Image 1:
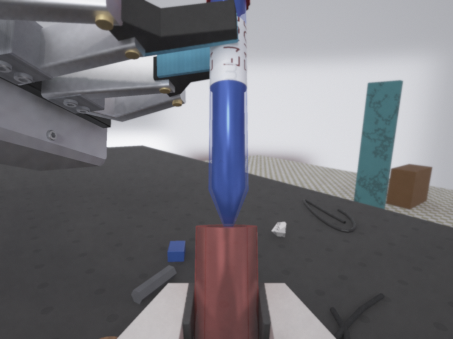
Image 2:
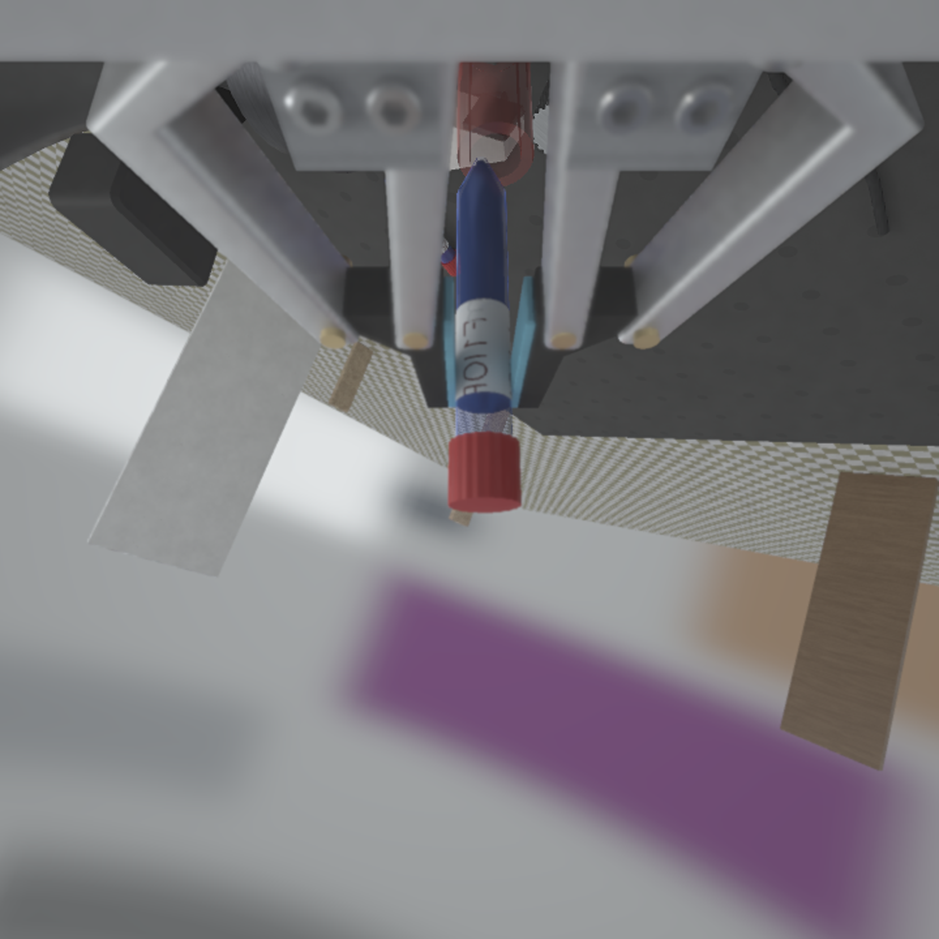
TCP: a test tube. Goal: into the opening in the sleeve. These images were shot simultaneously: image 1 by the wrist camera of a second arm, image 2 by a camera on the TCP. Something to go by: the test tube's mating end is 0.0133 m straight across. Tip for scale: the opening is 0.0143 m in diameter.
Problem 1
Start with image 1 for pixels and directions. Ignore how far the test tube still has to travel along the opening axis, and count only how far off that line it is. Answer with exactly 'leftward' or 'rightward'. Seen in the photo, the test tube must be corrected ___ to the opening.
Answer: leftward
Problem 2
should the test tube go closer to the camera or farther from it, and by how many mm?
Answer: farther from the camera, 4.1 mm
